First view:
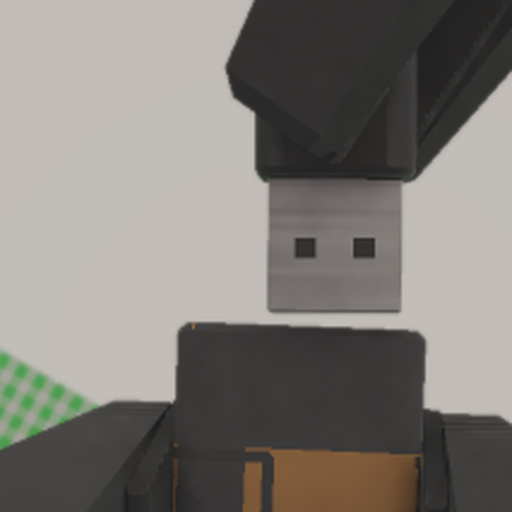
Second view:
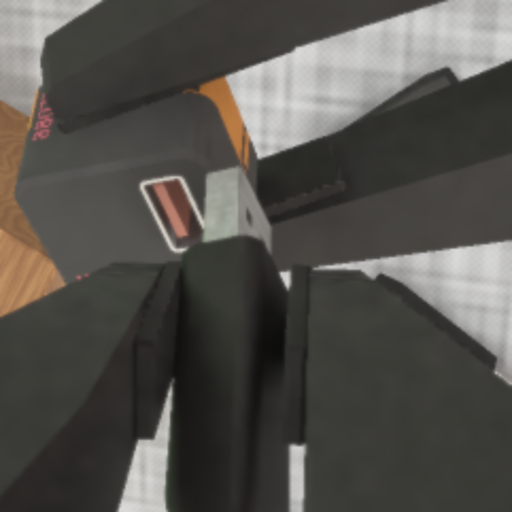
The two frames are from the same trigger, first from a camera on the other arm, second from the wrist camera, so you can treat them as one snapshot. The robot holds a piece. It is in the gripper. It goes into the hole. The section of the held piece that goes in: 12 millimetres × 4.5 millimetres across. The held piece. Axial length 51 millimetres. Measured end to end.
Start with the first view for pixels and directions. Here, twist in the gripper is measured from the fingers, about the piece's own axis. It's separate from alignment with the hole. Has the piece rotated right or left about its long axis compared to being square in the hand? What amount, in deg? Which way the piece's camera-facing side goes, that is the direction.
18° right
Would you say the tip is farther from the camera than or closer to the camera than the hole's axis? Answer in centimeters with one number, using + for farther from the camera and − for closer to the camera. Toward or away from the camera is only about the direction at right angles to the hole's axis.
-0.9
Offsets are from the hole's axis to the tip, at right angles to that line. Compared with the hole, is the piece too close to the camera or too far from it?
Too close
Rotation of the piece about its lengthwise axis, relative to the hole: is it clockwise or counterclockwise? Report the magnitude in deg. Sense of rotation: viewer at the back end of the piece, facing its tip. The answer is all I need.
2° counterclockwise
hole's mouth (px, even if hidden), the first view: [320, 328]
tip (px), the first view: [334, 313]
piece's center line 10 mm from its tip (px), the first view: [335, 201]
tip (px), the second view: [239, 200]
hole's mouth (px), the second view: [177, 214]
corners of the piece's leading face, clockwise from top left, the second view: [206, 172], [240, 164], [271, 228], [238, 235]
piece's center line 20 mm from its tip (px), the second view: [234, 327]
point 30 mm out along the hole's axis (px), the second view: [155, 405]
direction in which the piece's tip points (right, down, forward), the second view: [0.02, -0.76, 0.65]
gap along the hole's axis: 0.1 cm
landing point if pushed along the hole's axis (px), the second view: [240, 194]
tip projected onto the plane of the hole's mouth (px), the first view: [333, 325]
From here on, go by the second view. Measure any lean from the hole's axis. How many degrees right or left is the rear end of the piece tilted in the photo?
2° right.
